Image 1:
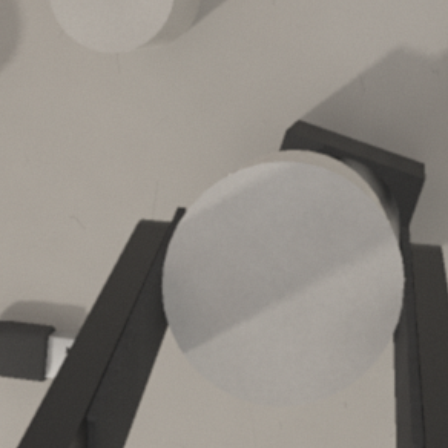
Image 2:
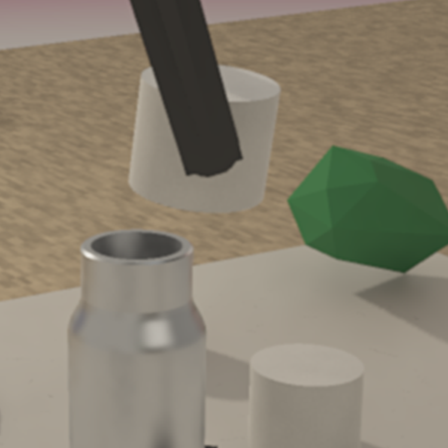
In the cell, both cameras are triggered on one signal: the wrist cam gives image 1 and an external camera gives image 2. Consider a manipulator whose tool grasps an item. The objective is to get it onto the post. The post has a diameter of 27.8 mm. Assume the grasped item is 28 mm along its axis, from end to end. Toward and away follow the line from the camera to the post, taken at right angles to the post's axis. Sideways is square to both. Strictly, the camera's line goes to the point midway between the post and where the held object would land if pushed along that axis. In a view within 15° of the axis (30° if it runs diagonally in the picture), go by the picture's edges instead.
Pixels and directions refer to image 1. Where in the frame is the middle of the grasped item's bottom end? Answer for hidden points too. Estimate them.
(293, 248)
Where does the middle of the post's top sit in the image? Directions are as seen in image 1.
(299, 304)
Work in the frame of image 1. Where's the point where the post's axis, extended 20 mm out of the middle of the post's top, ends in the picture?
(283, 346)
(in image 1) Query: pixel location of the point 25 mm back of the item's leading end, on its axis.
(284, 279)
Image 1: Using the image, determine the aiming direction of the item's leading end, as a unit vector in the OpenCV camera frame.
[-0.03, 0.07, 1.00]
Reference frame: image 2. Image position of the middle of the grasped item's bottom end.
(195, 188)
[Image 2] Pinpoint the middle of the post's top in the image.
(136, 245)
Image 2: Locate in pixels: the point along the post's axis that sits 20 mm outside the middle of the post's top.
(136, 168)
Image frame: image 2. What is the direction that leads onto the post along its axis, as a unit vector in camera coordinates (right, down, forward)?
[0.05, 0.96, 0.29]
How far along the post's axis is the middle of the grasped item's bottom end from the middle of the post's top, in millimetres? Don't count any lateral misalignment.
14.2 mm
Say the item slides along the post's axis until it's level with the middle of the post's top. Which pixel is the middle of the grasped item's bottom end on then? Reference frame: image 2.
(194, 243)
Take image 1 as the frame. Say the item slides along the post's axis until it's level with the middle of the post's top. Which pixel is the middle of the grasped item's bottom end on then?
(304, 227)
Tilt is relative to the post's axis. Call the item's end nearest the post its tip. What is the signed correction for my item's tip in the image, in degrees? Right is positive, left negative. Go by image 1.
2.4°
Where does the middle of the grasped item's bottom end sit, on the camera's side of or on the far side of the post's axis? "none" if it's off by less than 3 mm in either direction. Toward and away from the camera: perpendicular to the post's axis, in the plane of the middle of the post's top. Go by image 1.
Camera's side
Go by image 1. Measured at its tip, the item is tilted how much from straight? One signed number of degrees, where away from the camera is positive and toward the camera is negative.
+7.2°
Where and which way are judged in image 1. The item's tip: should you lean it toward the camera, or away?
toward
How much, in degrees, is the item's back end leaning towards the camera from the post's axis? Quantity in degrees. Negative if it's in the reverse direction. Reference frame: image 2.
4.0
